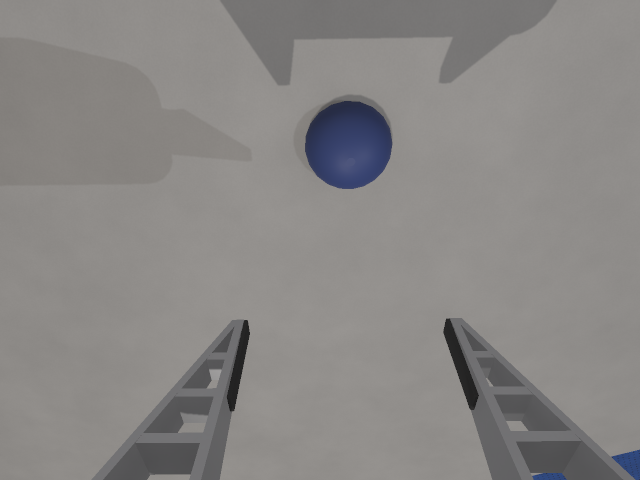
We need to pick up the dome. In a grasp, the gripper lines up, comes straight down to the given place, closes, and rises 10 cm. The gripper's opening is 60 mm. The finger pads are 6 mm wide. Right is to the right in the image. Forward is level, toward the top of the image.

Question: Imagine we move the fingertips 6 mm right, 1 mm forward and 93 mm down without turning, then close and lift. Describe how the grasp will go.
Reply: A finger catches its edge, and pushes it aside.
